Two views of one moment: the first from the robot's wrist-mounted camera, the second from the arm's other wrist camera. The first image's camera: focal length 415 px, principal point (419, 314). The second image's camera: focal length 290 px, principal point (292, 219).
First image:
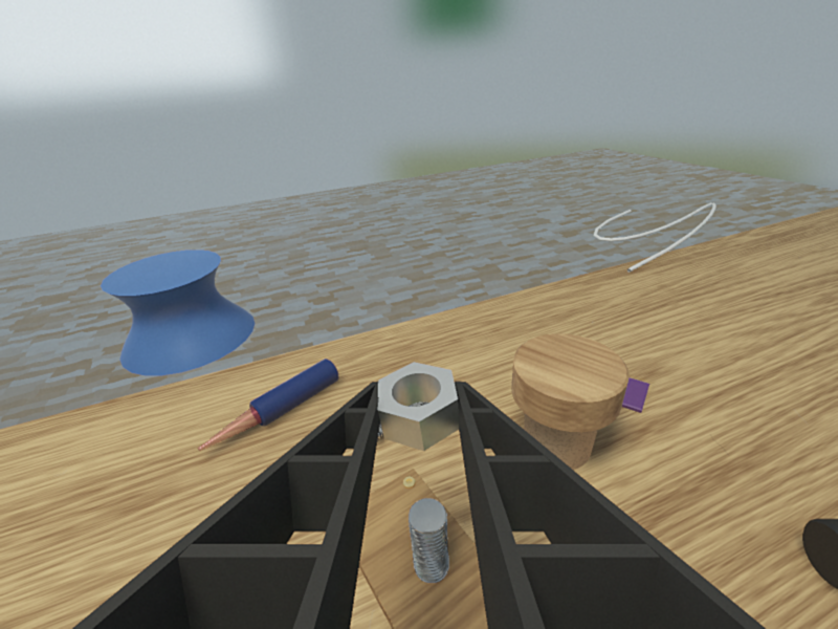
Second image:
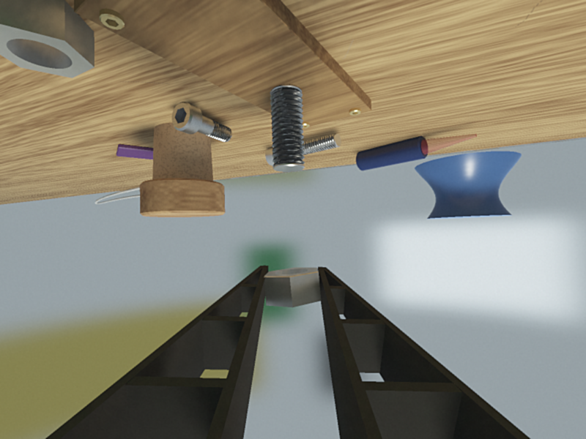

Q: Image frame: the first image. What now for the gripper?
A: Tilt the gripped hex nut's rear end 4 degrees right, pivoting on its leading end. Shift the gripped hex nut 2 mm towards the camera. Then slide it straight on.
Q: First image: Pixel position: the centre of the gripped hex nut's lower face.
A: (421, 418)
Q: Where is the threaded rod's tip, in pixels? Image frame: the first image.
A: (427, 514)
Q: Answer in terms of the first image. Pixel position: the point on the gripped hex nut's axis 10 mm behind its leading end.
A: (416, 389)
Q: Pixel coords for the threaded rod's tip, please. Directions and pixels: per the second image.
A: (288, 168)
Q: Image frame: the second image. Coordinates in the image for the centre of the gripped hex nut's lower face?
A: (291, 271)
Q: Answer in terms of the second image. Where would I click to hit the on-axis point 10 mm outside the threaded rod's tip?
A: (289, 196)
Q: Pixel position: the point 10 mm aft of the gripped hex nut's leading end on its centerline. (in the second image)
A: (294, 298)
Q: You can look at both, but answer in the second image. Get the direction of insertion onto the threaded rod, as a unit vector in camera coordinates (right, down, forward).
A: [-0.03, -1.00, 0.03]
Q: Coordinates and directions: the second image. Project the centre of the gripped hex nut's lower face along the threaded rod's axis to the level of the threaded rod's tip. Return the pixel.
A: (288, 170)
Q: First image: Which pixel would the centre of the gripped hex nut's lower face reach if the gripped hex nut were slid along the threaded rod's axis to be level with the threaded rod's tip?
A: (427, 507)
